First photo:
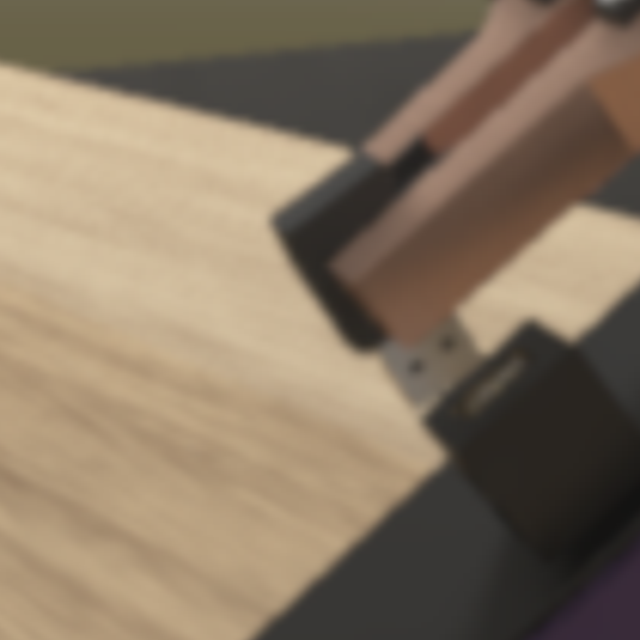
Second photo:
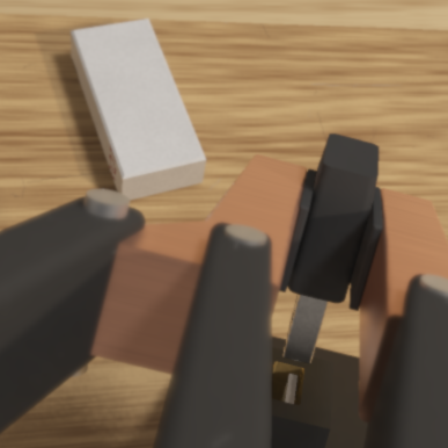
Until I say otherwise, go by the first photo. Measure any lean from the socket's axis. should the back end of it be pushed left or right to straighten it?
left

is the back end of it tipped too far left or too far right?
right

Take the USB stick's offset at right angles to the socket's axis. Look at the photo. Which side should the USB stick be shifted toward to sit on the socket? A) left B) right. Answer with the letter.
B

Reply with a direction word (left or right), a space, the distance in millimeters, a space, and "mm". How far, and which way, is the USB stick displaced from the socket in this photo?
left 5.0 mm

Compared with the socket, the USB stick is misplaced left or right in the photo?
Left
